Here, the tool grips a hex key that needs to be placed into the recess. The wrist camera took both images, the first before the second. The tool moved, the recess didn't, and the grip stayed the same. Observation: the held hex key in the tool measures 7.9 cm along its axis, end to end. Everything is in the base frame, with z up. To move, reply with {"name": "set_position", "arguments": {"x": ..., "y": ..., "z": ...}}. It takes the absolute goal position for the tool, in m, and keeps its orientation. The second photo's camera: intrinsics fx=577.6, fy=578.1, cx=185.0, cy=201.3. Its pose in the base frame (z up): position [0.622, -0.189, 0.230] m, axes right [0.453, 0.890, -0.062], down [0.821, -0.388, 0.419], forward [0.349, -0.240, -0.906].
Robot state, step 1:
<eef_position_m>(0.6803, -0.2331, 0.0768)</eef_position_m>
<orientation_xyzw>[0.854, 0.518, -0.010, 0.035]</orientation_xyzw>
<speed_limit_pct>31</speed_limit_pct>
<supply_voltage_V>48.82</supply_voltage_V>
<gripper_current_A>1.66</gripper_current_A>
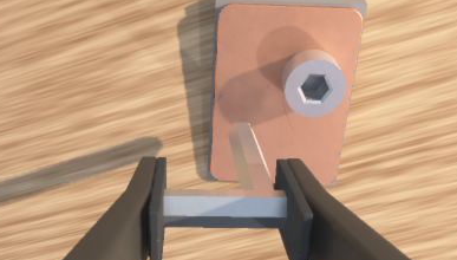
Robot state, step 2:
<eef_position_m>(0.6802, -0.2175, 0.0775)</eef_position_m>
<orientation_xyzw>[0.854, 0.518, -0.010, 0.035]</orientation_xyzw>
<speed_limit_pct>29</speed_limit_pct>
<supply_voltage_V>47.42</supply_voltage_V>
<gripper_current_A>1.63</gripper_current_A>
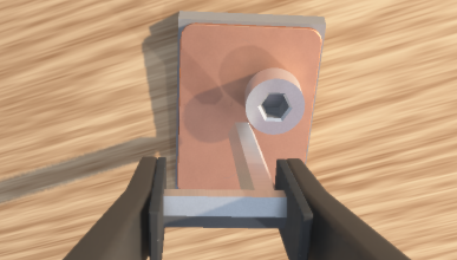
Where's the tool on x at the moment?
0.6802 m

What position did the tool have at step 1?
(0.6803, -0.2331, 0.0768)

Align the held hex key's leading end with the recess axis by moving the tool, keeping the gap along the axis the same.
{"name": "set_position", "arguments": {"x": 0.6771, "y": -0.2022, "z": 0.0784}}
